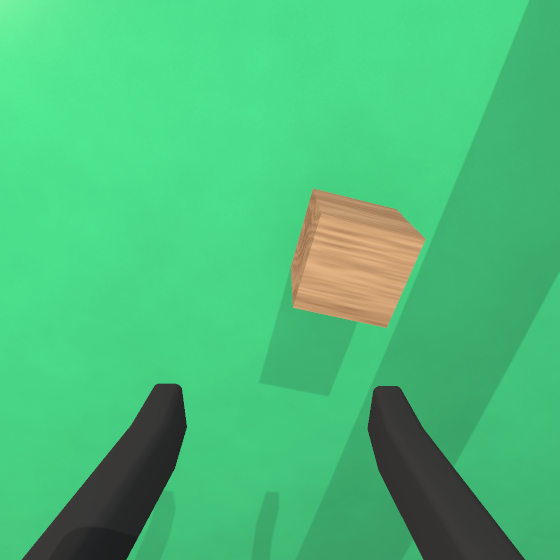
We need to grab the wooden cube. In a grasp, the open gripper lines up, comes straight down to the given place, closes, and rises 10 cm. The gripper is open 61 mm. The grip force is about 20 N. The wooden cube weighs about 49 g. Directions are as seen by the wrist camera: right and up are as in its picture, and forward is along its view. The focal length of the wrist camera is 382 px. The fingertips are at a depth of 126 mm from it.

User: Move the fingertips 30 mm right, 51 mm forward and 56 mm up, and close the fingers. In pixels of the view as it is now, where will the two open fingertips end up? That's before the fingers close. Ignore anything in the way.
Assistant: (278, 250) and (410, 251)

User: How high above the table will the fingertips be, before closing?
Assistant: 23 mm

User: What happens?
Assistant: It's held firmly, and lifts cleanly.
